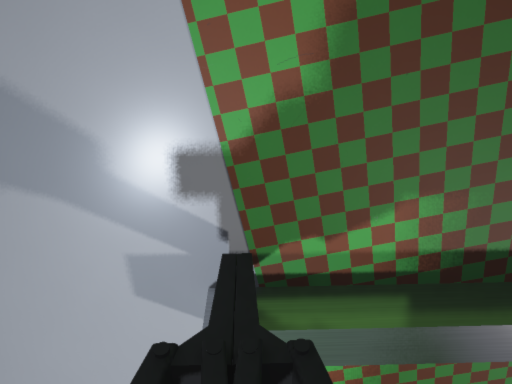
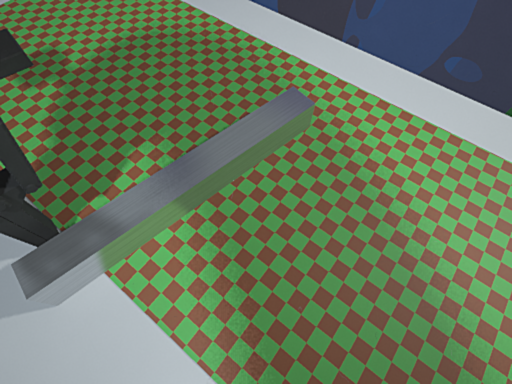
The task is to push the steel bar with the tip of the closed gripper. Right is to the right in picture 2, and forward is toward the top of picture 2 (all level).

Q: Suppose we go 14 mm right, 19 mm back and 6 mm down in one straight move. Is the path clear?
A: No.
